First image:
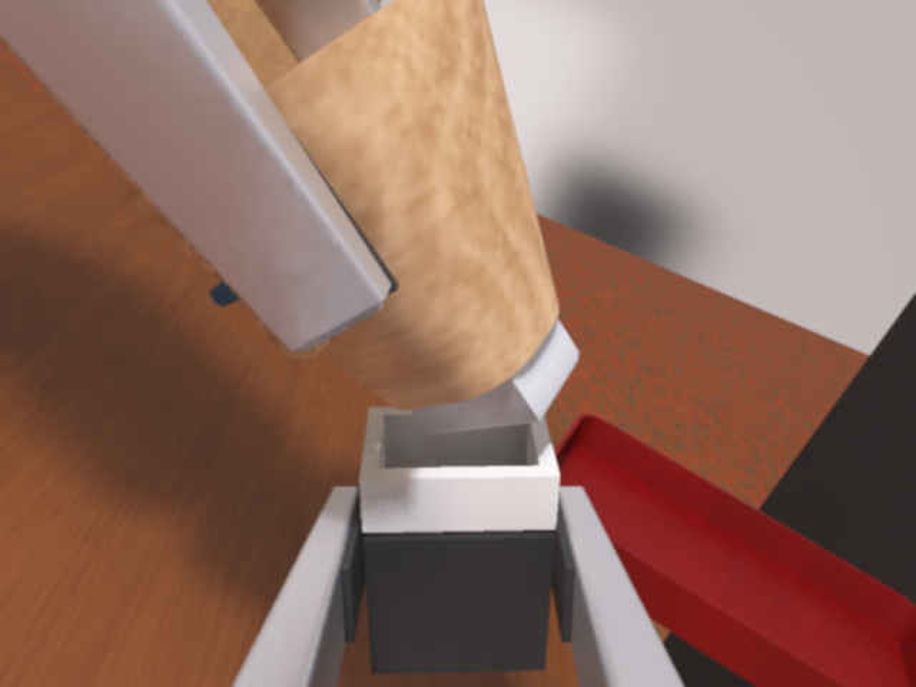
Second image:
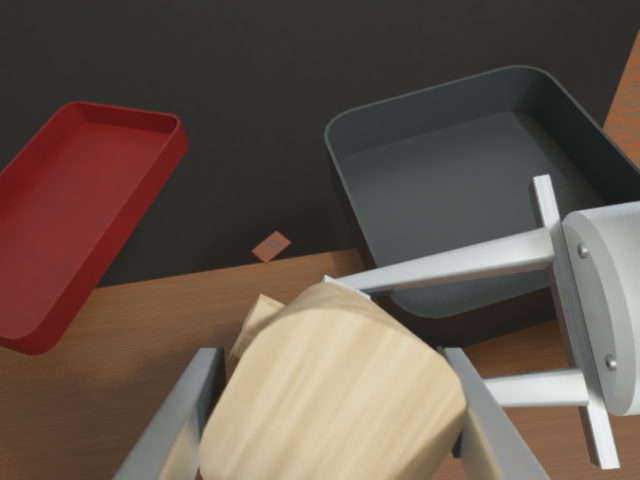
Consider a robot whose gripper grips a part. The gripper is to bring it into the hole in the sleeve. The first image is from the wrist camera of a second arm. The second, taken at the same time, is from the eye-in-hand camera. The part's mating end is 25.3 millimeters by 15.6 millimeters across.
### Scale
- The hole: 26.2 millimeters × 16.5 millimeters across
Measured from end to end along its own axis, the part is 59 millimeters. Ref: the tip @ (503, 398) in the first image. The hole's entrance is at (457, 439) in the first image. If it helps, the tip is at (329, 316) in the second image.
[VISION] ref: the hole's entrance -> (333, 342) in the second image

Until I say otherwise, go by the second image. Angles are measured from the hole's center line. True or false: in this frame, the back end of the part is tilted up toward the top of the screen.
False

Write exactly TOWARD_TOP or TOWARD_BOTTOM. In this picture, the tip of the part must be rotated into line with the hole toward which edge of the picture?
TOWARD_BOTTOM

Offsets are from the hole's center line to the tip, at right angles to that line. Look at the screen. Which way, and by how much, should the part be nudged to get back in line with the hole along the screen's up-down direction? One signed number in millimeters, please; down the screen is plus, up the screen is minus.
+7.5 mm

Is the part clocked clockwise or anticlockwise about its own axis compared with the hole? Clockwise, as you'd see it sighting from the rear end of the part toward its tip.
Clockwise

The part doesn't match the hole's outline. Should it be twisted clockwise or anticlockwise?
anticlockwise

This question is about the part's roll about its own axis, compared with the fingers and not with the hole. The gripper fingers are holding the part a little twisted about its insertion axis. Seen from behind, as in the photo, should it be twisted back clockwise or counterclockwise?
Counterclockwise

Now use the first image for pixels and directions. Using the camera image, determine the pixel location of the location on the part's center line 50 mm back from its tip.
(326, 140)

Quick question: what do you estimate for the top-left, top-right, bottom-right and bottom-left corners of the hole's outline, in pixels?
(383, 415), (528, 413), (539, 466), (378, 468)

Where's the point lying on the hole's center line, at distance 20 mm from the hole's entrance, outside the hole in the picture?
(458, 333)

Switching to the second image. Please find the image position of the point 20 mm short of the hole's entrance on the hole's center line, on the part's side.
(331, 337)

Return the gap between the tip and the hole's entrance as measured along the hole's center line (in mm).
8.0 mm

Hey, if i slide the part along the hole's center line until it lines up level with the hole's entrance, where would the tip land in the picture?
(330, 319)

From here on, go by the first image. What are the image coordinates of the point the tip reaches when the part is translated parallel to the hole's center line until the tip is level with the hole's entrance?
(502, 438)
